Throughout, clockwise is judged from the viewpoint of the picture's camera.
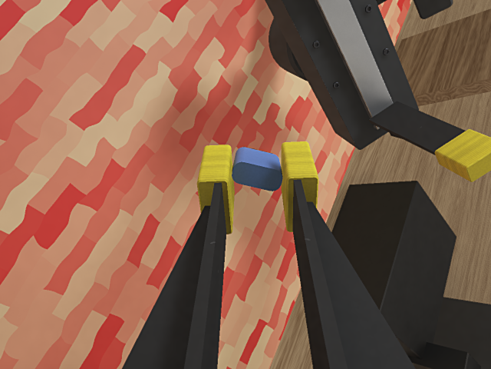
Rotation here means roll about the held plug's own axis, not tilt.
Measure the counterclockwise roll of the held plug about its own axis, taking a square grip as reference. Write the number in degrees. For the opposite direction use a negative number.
-16
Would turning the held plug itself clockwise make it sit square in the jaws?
no
